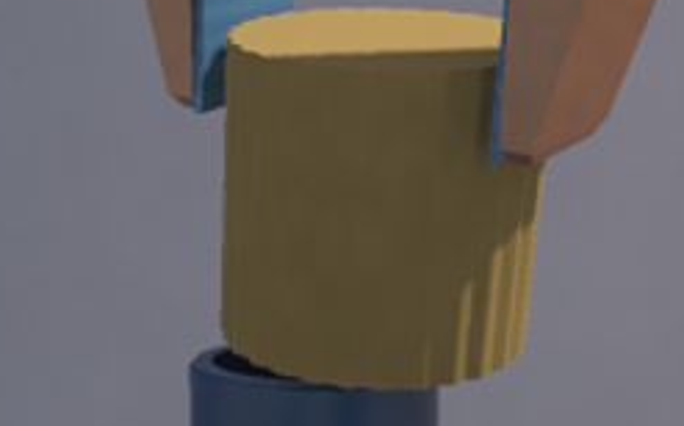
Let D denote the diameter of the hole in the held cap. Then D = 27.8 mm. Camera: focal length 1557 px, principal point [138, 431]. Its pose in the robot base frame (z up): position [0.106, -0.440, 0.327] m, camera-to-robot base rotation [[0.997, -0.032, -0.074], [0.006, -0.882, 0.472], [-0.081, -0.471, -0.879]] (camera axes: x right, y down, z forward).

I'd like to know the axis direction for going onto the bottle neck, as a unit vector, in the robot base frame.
[-0.03, -0.74, -0.67]
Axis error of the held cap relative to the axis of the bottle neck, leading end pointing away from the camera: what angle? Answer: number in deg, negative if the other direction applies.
11
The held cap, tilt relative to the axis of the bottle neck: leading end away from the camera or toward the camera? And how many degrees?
11° away
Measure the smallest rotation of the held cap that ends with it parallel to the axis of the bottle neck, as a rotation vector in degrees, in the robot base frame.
[-11, -1, 2]
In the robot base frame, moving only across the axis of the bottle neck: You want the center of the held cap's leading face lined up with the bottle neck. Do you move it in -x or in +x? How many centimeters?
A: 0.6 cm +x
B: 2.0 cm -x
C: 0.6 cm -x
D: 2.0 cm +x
C
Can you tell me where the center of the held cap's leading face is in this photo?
[370, 330]
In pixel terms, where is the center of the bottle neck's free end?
[313, 359]
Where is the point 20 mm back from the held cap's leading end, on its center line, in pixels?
[383, 146]
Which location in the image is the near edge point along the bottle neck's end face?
[310, 384]
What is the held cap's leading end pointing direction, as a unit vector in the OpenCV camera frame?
[0.00, 0.91, 0.42]
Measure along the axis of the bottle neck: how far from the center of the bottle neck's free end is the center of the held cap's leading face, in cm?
0.3 cm
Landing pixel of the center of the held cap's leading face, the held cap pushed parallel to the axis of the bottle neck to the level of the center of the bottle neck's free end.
[370, 359]
